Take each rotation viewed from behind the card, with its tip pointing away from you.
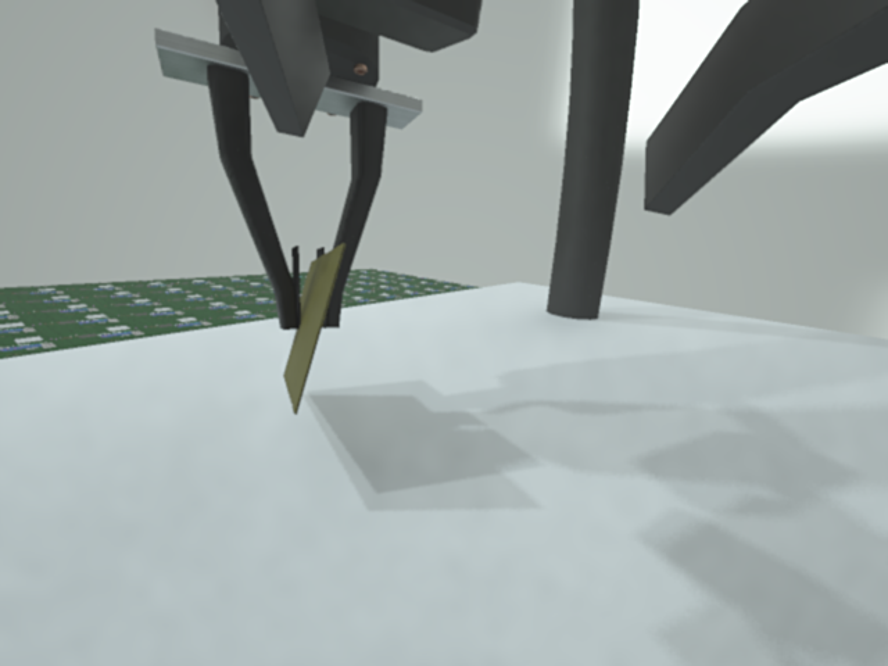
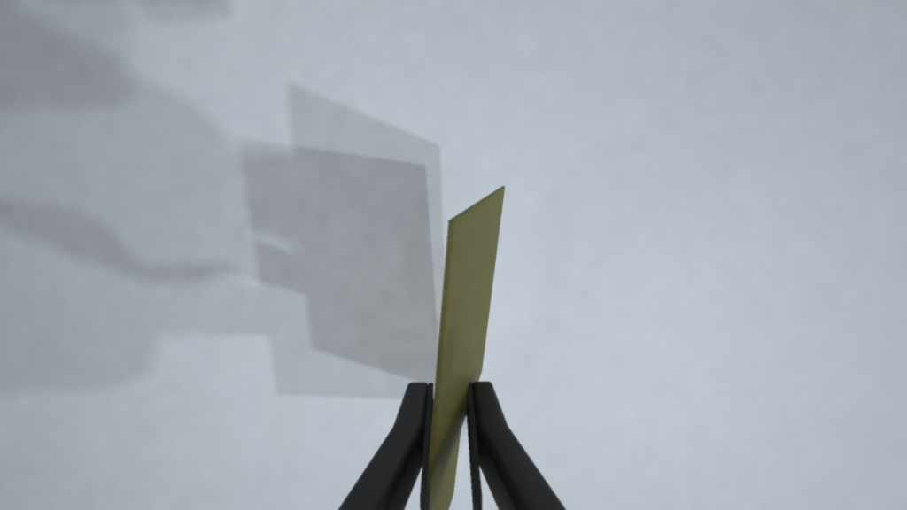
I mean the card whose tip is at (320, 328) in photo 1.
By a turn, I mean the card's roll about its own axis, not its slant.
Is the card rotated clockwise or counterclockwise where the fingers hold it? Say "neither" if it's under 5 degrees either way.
Counterclockwise

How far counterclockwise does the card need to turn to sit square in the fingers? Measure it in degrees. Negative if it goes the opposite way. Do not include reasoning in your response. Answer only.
-17
